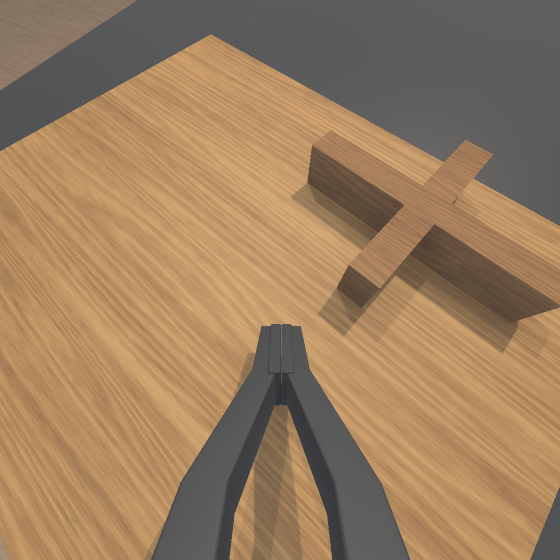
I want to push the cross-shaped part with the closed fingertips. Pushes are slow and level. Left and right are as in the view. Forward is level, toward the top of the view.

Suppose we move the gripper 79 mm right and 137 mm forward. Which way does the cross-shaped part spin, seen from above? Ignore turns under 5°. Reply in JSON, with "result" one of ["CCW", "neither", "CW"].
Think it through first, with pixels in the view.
The push goes from (281, 340) to (386, 156).
In the view, it goes mostly up.
The center of mass is at (414, 221). Projected to the push's height, it's at (412, 225).
The push's line passes left of the center of mass.
Pushing up, left of the center of mass, turns it clockwise.
Answer: {"result": "CW"}
